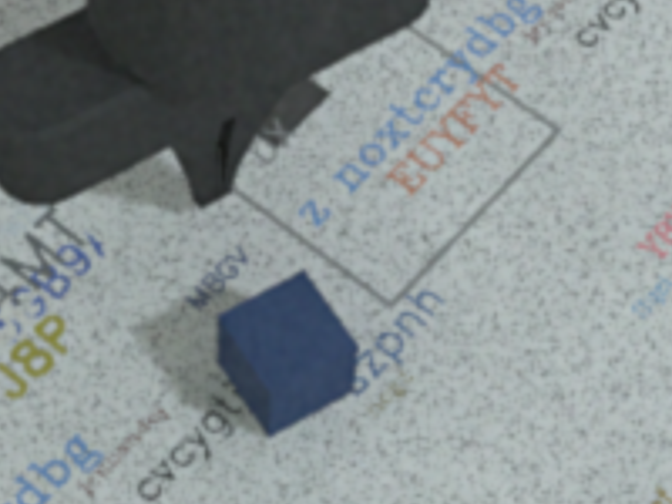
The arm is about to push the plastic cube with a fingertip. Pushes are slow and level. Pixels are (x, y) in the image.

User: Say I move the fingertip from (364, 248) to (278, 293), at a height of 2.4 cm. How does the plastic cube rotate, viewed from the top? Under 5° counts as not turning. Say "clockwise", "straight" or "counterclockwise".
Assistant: counterclockwise
